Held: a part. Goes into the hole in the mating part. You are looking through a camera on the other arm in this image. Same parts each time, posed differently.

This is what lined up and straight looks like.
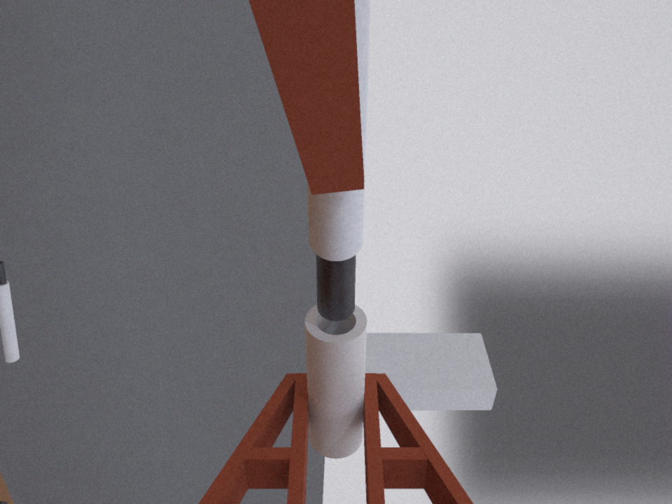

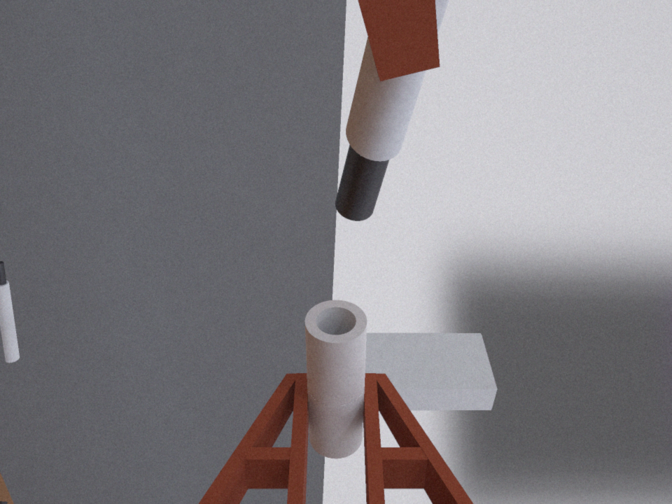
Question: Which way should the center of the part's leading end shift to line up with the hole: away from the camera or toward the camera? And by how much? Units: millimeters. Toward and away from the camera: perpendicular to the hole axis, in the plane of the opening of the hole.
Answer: Toward, 5.2 mm
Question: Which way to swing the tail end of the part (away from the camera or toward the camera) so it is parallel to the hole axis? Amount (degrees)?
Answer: Away, 10°
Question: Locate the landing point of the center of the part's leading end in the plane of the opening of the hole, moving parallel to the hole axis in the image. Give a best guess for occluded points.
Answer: [352, 296]
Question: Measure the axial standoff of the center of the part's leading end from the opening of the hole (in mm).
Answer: 15.6 mm
